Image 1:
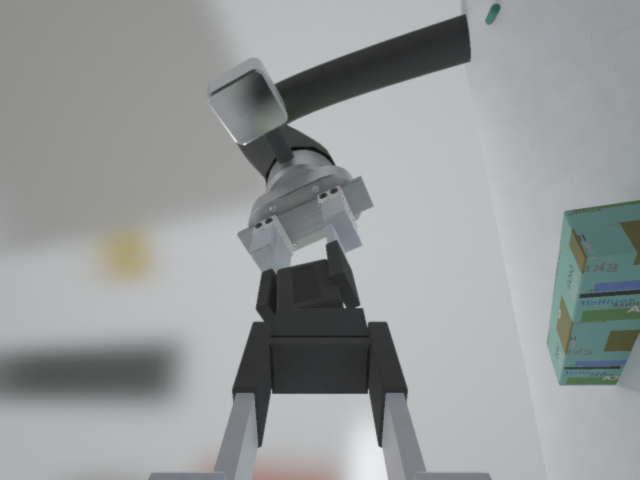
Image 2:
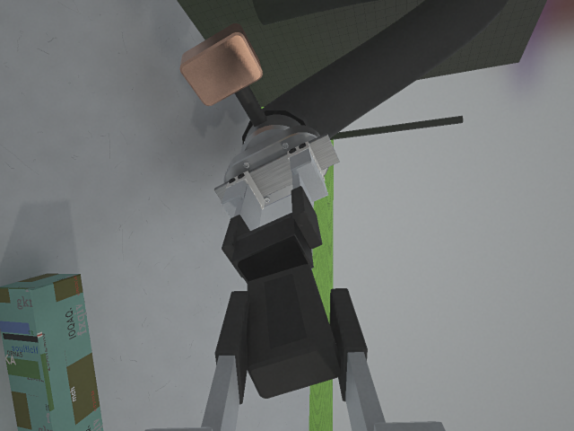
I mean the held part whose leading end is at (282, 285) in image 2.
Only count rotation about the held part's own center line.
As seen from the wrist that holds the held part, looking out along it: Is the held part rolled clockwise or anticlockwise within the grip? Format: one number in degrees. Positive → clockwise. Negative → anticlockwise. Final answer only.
-14.3
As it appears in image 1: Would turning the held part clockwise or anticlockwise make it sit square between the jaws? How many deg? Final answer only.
Anticlockwise, 14.3 deg
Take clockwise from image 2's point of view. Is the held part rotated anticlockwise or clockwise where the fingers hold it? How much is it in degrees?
Anticlockwise, 14.3 deg
